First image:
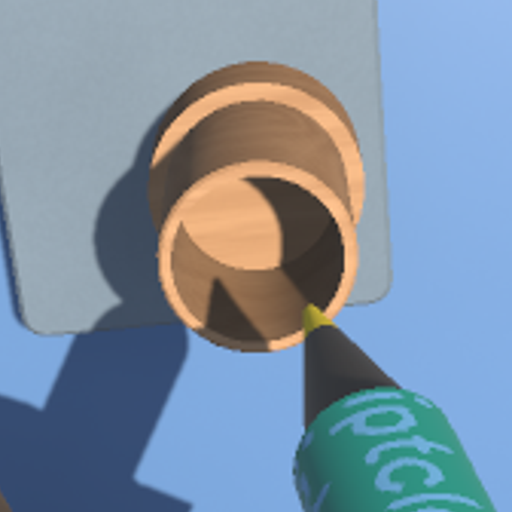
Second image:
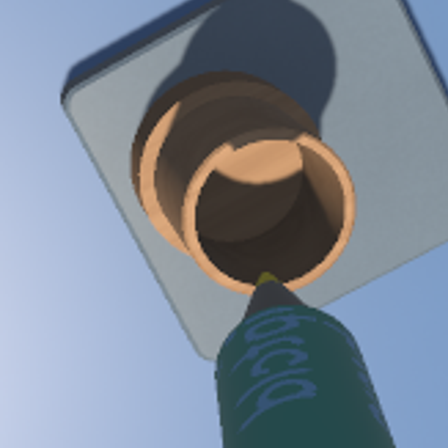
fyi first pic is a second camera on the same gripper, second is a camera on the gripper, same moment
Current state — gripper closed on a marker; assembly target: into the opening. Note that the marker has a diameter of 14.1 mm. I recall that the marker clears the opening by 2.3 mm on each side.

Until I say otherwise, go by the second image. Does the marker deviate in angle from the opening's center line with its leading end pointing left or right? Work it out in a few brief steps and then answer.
Leading end at (266, 277)
30 mm back along its center line: (287, 369)
If it were straight, that would be at (334, 363)
The difference has a component of 44.9 px left
At about 10.29 px/mm, that's 44.9 / 10.29 = 4.4 mm
Its tail end leans asin(4.4 / 30) = 8° that way, so its leading end points right
So: Right
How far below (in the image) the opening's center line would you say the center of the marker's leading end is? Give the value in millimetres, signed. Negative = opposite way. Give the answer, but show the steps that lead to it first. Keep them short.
Leading end at (266, 277), opening at (269, 214)
Gap along the axis ≈ 17.5 mm
Pushed straight in, it lands at (235, 239)
Its miss has a component of 25.3 px toward the bottom of the picture
Scale that way ≈ 7.82 px/mm
Offset = 25.3 / 7.82 = 3.2 mm
So: 3.2
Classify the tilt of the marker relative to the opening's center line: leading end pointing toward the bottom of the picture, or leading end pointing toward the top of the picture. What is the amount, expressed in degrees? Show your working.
Leading end at (266, 277)
30 mm back along its center line: (287, 369)
If it were straight, that would be at (334, 363)
The difference has a component of 7.4 px toward the bottom of the picture
At about 9.73 px/mm, that's 7.4 / 9.73 = 0.8 mm
Its tail end leans asin(0.8 / 30) = 2° that way, so its leading end points toward the top of the picture
So: Up, 2 deg
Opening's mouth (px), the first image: (257, 261)
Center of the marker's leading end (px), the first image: (310, 311)
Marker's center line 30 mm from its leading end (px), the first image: (372, 457)
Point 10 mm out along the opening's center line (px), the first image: (258, 296)
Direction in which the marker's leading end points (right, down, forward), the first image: [-0.09, -0.54, 0.84]
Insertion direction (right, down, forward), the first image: [0.06, -0.51, 0.86]
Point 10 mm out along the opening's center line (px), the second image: (288, 234)
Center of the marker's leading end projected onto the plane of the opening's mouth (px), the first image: (304, 249)
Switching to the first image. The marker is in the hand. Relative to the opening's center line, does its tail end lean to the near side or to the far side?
Far side
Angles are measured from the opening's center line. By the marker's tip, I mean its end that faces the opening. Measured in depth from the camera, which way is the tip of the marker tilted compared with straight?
Toward the camera
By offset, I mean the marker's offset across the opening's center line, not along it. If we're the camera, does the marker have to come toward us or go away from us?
away from us
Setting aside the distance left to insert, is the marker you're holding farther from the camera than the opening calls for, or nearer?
Nearer
